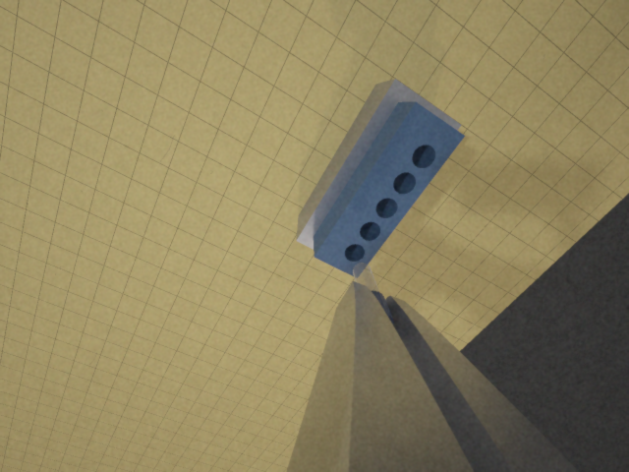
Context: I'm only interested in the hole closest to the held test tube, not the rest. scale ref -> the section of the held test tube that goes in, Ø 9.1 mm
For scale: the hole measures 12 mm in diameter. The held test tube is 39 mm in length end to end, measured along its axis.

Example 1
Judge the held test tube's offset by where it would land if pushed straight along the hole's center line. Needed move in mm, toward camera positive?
-5.4 mm
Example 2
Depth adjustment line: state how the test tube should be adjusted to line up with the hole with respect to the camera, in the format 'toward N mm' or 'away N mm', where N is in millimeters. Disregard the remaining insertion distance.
away 5.4 mm
